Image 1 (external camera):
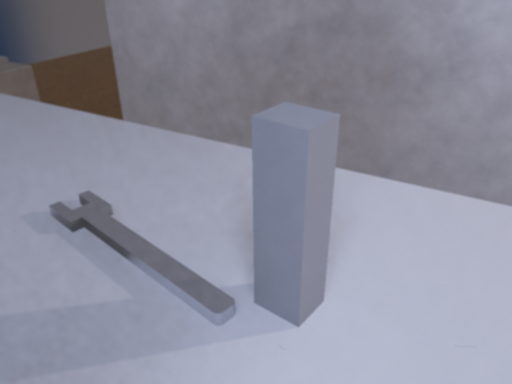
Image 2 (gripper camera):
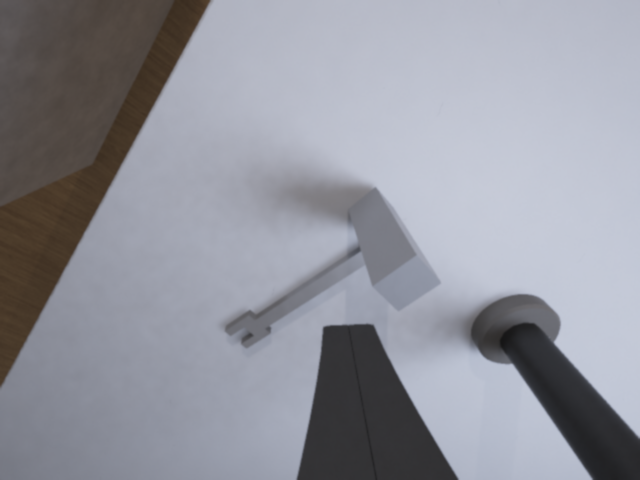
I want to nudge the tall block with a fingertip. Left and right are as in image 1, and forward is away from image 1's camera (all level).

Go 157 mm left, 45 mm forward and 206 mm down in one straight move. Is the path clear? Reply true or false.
false
